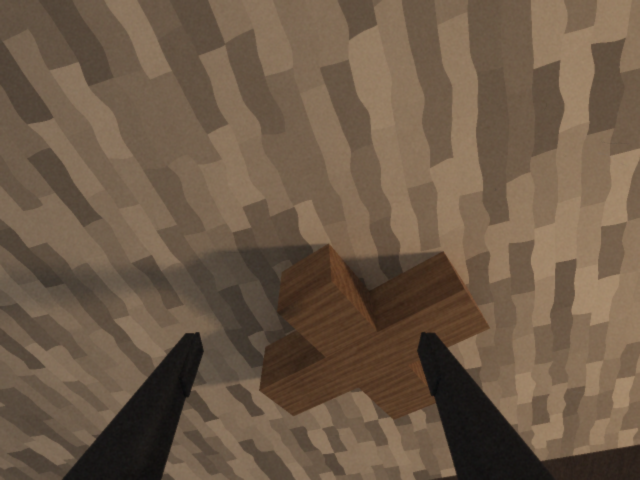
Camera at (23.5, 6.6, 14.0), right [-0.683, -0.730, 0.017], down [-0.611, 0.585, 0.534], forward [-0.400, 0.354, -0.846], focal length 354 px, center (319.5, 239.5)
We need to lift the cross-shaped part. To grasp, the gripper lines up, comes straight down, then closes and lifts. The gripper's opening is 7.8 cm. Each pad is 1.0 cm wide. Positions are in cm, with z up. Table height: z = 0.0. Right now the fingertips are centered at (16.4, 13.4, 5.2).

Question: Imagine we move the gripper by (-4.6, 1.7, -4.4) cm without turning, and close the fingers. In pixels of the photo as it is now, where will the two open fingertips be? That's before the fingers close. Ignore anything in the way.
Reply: (275, 335) and (420, 335)

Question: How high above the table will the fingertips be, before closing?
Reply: 0.8 cm

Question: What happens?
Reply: It's held firmly, and lifts cleanly.

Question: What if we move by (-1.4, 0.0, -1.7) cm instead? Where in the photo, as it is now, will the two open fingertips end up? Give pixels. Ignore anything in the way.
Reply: (241, 325) and (427, 325)
